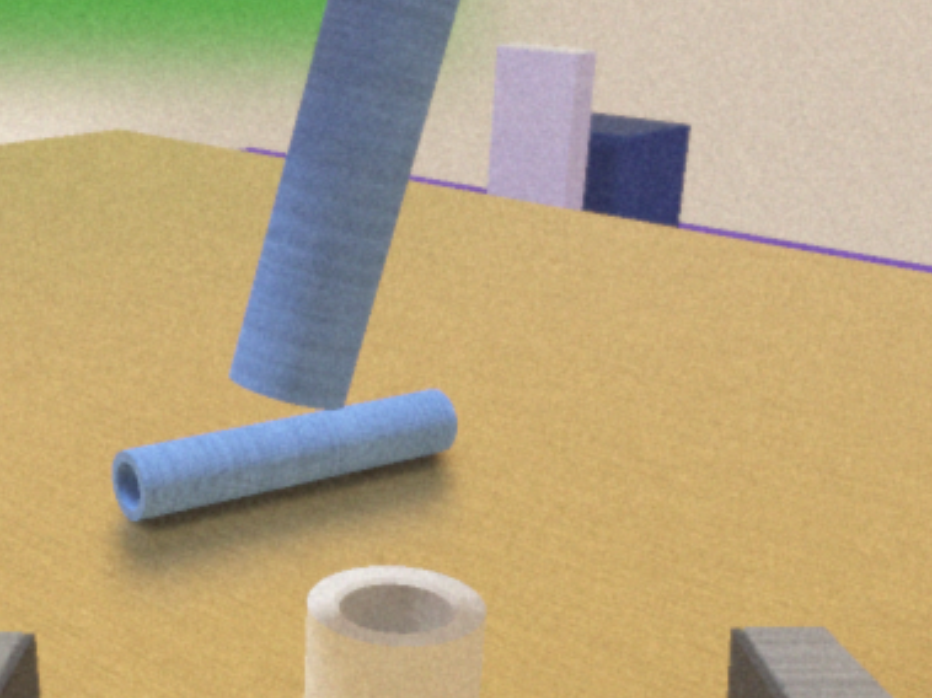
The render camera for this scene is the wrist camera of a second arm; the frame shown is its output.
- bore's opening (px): (396, 604)
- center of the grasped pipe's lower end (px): (286, 390)
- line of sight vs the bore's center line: 64°
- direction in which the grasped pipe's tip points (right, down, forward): [-0.25, 0.94, 0.25]
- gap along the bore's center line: 38.4 mm
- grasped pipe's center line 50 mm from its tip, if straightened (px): (294, 46)
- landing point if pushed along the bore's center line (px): (281, 618)
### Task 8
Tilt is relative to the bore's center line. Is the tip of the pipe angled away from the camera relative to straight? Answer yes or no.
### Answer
no
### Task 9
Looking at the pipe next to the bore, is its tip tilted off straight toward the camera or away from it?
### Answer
Its tip is tilted off toward the camera.
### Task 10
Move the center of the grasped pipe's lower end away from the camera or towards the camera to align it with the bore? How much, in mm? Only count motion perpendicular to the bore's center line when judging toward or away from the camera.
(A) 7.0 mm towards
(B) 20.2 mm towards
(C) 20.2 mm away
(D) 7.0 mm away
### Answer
D
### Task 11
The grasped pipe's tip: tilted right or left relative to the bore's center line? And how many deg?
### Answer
left, 13°
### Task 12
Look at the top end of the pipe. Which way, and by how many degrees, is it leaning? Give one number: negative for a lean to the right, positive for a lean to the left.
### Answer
-13°
